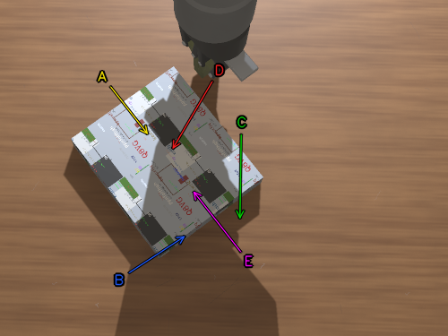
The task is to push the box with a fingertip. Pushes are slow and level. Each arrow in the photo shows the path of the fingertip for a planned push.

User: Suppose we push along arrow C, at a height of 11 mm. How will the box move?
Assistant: It slides, and turns clockwise by about 25° (seen from above).

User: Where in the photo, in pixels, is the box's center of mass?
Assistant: (166, 161)

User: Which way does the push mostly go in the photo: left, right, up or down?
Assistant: down
